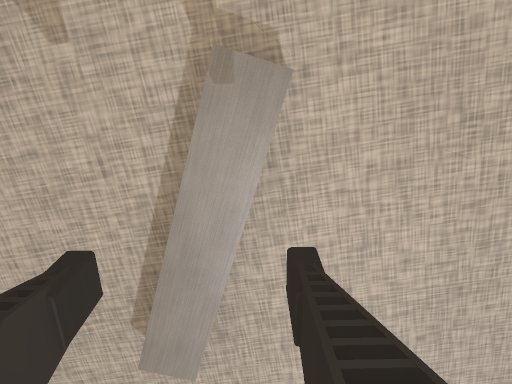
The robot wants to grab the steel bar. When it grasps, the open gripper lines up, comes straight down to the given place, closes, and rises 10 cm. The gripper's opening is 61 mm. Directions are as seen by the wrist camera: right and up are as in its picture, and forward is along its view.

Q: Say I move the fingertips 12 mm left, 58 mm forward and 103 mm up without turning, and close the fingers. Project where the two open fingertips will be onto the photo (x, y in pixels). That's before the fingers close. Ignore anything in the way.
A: (131, 40) and (252, 39)

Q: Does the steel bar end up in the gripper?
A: No.
